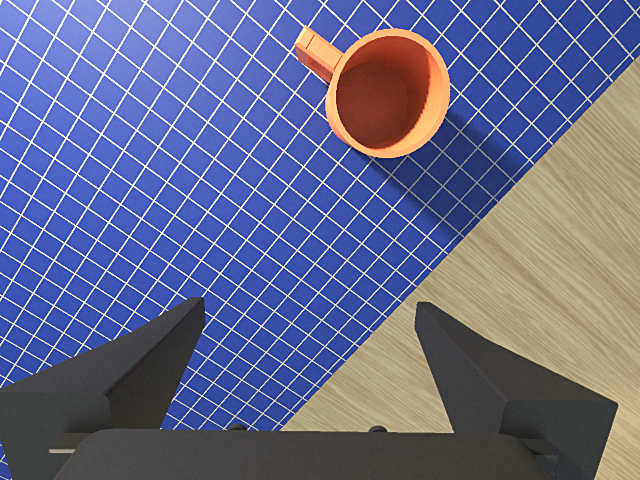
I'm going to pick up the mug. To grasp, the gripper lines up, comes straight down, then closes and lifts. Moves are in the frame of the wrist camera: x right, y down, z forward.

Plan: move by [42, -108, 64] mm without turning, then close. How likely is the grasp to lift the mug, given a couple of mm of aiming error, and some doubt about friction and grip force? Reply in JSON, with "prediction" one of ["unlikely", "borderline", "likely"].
{"prediction": "likely"}

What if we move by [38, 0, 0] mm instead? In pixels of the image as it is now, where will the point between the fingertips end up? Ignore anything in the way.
[390, 312]

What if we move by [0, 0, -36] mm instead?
[308, 331]

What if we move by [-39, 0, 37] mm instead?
[244, 299]

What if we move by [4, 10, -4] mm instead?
[318, 334]

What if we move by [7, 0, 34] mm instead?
[324, 300]

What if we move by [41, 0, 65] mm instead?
[376, 292]

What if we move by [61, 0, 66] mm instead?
[406, 292]

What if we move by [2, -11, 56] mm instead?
[316, 277]
